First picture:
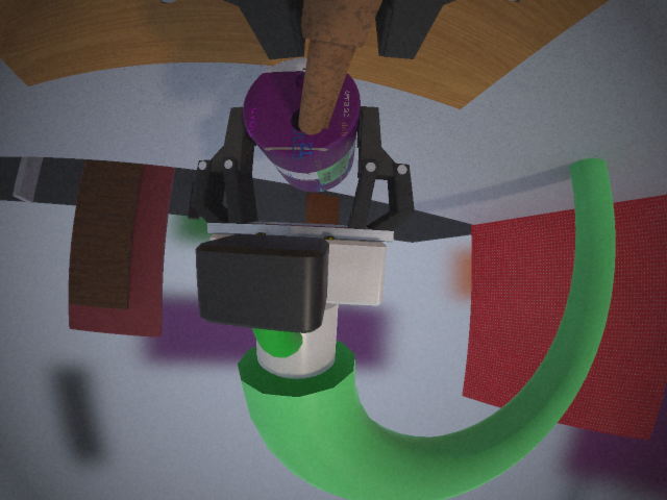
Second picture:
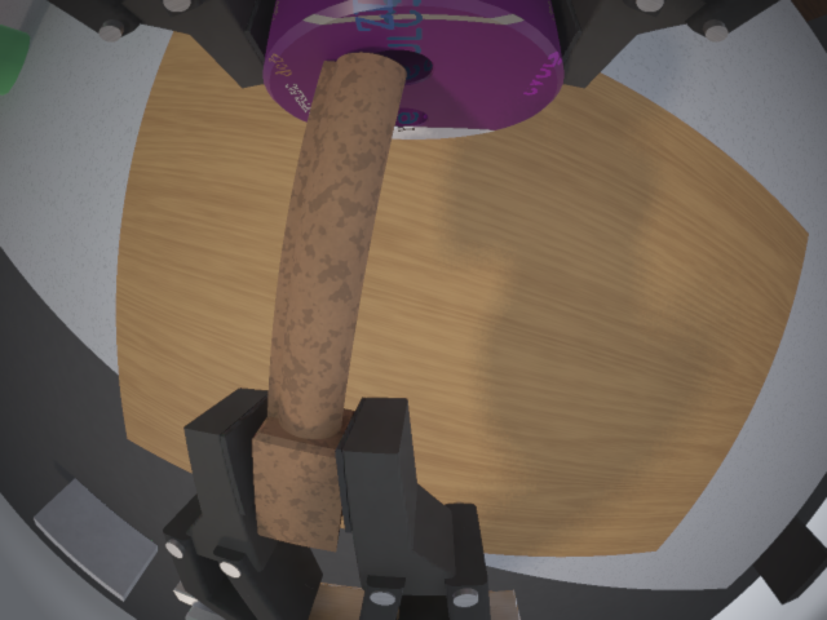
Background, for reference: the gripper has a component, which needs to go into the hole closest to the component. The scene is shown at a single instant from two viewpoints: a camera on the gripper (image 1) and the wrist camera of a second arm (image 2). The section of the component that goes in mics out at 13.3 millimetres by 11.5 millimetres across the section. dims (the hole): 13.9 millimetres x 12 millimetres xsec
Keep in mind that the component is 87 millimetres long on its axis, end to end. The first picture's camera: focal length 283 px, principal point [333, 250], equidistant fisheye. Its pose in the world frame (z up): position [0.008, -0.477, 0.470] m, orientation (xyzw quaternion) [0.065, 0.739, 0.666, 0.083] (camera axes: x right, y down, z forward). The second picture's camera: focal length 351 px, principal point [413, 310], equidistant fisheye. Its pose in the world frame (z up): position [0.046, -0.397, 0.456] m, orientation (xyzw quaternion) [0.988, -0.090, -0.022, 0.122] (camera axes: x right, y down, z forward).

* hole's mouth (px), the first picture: [303, 119]
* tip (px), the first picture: [311, 123]
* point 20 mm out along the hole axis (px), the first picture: [297, 98]
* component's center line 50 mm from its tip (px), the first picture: [327, 49]
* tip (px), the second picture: [371, 69]
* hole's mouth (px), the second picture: [397, 69]
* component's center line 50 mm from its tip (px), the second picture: [315, 368]
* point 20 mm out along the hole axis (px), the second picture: [395, 178]
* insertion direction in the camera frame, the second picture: [0.00, -0.99, -0.14]
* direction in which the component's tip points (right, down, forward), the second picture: [0.19, -0.96, -0.20]
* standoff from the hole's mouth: 2 mm
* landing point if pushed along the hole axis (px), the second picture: [371, 61]
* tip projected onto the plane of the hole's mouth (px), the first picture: [311, 125]
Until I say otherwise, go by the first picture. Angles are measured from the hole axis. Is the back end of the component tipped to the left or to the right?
right
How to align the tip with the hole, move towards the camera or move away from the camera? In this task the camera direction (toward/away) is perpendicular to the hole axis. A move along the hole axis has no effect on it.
away
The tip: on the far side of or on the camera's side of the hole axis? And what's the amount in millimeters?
camera's side, 4 mm
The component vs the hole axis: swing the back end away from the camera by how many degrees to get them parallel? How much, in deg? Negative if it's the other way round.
0.0
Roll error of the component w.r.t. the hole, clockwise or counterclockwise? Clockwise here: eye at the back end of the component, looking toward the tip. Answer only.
clockwise
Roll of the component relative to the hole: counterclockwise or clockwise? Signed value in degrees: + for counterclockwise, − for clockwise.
-3.0
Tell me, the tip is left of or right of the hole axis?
right
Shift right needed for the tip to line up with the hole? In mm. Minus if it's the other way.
-3
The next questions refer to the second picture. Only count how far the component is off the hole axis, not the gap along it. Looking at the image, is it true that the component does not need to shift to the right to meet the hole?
No
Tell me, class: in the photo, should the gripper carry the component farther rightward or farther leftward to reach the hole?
It should carry it farther rightward.
